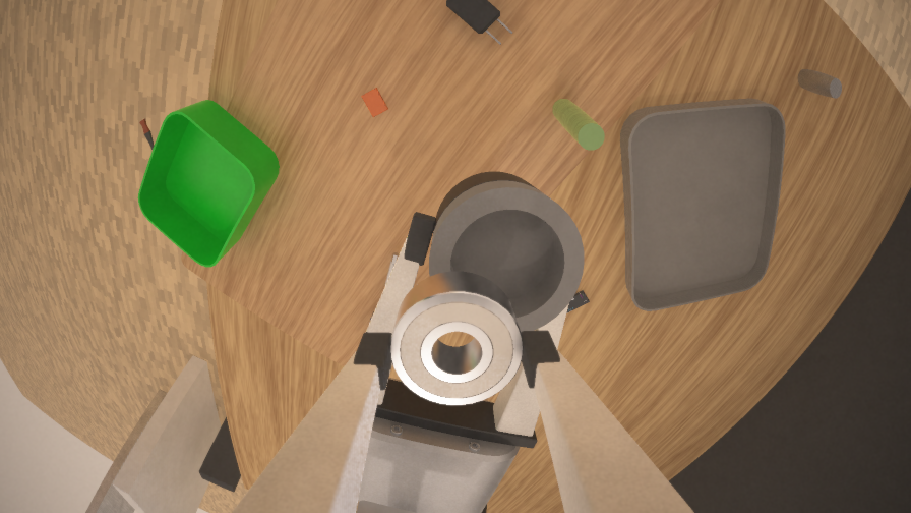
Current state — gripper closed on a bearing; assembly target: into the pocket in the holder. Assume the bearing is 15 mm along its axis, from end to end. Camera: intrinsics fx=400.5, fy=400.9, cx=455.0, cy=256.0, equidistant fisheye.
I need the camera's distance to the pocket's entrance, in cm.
12.1 cm

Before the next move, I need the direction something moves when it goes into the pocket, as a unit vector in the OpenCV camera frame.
[-0.01, -0.31, 0.95]

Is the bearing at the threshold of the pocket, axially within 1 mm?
no

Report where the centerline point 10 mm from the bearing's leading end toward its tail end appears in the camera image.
(456, 344)

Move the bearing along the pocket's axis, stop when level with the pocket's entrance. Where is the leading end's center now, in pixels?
(455, 310)

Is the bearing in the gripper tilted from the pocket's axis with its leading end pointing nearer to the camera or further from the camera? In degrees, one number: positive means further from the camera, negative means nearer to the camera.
0.4

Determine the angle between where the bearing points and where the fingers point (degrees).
1.1

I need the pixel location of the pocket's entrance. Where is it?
(508, 266)

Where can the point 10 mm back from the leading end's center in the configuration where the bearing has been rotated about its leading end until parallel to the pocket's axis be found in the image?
(456, 344)

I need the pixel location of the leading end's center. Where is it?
(456, 327)

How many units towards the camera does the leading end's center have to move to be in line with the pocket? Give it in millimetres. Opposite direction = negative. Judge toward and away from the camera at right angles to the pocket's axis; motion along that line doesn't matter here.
11.0

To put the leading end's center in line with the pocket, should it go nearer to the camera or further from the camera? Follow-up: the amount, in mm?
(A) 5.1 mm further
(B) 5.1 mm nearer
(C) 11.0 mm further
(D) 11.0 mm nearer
D

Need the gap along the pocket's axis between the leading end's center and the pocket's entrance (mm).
11.3
